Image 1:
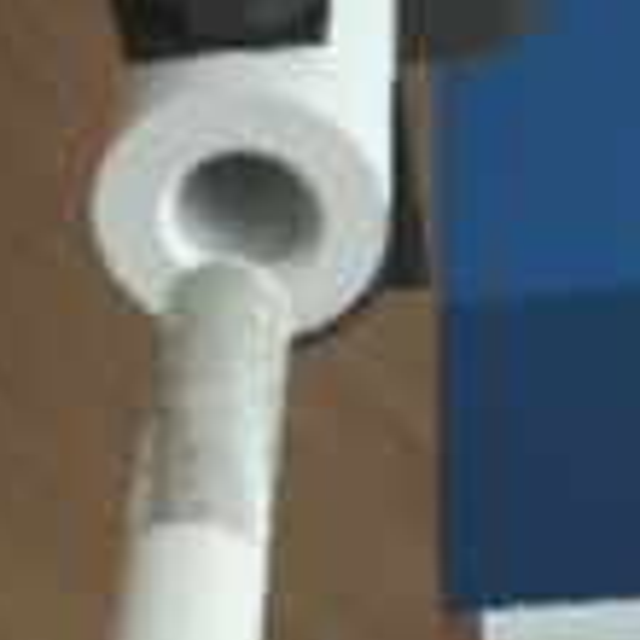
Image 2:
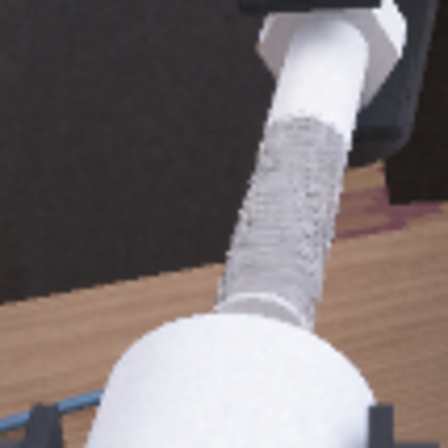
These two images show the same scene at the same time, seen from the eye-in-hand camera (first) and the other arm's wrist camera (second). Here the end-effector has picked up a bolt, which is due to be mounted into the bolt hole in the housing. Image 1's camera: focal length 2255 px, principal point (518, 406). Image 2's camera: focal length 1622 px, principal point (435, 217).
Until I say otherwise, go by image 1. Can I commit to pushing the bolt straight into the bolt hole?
Yes. It's lined up and straight, so push it straight in.
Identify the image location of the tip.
(227, 307)
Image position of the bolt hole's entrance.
(241, 219)
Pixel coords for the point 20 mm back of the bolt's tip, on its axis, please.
(201, 501)
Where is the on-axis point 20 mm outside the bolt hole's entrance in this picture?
(219, 392)
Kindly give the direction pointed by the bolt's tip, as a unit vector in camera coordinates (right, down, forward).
[-0.03, -0.58, 0.81]
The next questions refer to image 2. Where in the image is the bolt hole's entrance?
(242, 423)
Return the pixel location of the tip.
(258, 336)
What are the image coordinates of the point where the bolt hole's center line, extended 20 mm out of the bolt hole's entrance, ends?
(280, 258)
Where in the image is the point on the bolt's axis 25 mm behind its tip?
(301, 161)
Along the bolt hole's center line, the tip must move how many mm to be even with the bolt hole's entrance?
10 mm
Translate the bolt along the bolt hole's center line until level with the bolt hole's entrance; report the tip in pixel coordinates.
(237, 425)
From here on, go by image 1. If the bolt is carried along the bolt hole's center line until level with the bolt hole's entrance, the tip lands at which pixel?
(238, 224)
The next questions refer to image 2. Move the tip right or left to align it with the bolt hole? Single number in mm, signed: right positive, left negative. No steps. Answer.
0
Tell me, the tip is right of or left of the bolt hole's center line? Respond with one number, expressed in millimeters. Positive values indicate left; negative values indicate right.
0
